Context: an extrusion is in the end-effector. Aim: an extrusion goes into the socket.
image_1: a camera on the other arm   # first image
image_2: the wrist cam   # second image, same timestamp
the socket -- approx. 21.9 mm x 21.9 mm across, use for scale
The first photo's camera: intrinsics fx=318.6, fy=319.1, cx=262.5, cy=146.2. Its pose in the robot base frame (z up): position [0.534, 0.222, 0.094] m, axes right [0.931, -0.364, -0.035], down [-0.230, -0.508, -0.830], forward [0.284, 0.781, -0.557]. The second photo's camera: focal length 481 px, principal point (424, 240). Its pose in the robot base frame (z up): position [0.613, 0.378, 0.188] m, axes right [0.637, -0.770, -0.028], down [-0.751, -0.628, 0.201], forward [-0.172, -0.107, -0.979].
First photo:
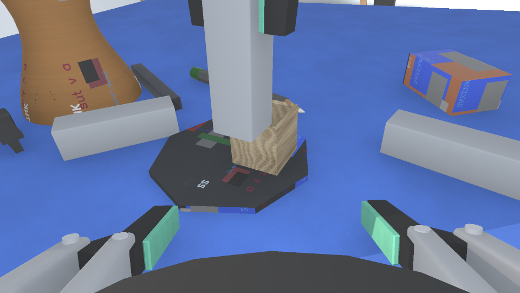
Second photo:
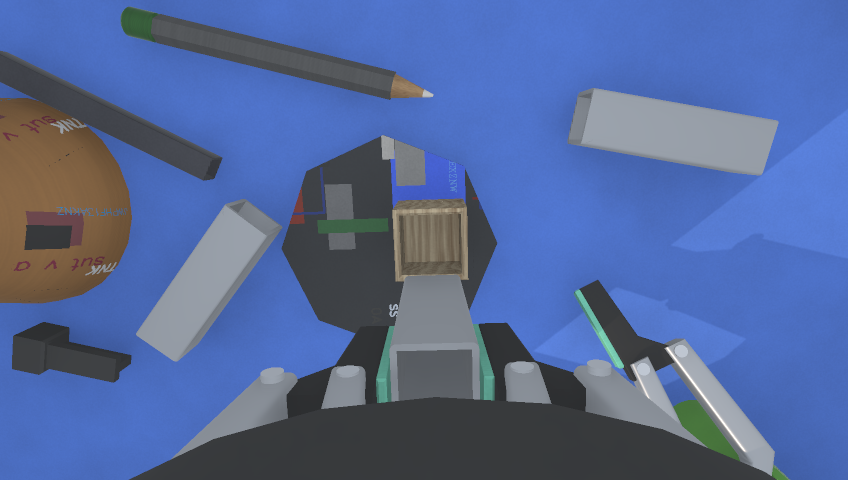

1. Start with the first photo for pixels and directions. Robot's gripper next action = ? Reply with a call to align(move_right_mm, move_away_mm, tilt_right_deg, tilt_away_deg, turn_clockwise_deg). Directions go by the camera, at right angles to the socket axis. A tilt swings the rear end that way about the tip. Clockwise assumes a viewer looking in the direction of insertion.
align(10.3, 18.1, -2, -2, 0)

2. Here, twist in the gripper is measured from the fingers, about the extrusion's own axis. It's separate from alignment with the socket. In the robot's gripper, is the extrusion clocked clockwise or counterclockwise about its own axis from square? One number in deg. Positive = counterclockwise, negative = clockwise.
0

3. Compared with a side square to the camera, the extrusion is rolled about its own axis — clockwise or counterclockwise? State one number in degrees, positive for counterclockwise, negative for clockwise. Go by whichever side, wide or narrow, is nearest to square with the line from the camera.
-31
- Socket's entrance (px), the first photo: (263, 110)
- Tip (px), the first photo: (243, 127)
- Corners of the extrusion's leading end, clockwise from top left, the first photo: (212, 131), (235, 114), (272, 122), (251, 142)
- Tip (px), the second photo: (432, 302)
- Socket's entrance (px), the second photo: (430, 245)
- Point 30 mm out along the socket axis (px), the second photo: (429, 267)
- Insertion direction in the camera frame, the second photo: [0.03, -0.20, 0.98]
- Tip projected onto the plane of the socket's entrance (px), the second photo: (433, 301)
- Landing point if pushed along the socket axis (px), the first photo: (243, 129)

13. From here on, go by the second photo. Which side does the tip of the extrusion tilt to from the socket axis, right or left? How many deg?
Left, 1°

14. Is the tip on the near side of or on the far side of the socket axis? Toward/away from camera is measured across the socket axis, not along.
Far side

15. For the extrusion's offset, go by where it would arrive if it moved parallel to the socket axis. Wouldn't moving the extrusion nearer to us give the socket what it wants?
Yes
